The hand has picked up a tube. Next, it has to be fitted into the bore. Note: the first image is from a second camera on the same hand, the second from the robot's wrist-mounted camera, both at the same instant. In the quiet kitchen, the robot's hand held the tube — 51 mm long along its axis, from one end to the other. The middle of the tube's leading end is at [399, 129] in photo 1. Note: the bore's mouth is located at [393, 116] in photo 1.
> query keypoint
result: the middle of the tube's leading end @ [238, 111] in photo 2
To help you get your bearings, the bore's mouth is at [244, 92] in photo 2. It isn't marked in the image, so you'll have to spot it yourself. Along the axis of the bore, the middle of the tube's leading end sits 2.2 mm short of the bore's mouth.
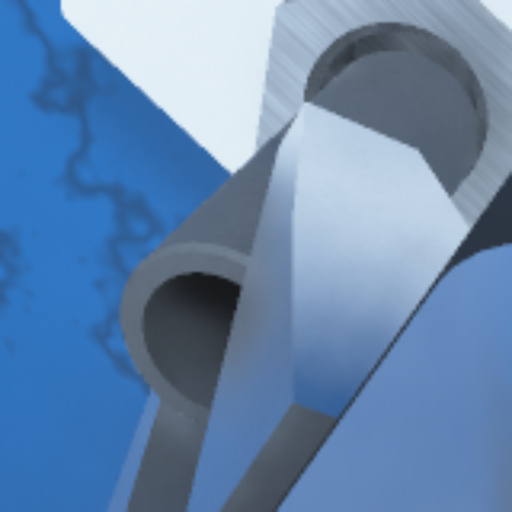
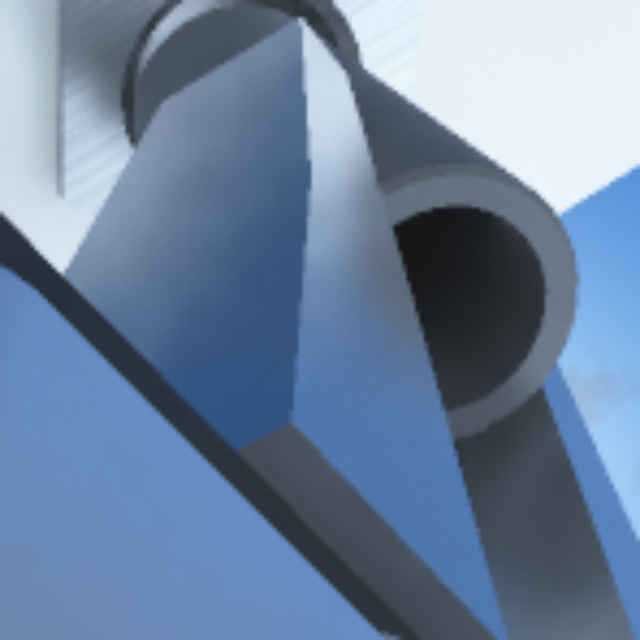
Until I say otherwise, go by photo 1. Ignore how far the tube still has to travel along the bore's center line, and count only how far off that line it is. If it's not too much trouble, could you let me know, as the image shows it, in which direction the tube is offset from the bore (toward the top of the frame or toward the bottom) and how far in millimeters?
Toward the bottom of the frame, 1 mm

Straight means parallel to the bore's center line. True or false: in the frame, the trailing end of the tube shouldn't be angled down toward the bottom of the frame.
True

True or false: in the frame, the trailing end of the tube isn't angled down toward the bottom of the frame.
False

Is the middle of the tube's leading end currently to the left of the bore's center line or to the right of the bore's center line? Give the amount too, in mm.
Right, 1 mm

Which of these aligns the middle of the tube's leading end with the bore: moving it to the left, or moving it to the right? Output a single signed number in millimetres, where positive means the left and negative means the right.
1

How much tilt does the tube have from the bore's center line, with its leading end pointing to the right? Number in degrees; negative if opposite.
2.7

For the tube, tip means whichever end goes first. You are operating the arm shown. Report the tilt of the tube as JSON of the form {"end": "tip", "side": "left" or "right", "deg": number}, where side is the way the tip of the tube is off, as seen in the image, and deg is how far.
{"end": "tip", "side": "right", "deg": 2.7}

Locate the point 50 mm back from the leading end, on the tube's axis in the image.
[220, 337]

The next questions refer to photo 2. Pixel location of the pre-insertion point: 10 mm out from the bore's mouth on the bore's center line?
[278, 127]

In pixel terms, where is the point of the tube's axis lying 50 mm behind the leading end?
[437, 304]

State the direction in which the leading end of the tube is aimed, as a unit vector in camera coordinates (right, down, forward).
[-0.29, -0.33, 0.90]

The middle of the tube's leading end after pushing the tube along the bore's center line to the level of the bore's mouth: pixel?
[232, 104]

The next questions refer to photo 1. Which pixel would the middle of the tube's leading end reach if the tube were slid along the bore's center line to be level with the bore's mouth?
[404, 123]

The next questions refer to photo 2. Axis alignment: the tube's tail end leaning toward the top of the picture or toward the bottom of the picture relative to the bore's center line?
Up

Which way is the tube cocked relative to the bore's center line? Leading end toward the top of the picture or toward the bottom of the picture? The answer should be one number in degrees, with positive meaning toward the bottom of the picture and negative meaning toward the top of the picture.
3.7

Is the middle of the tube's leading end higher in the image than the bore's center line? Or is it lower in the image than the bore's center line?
Lower
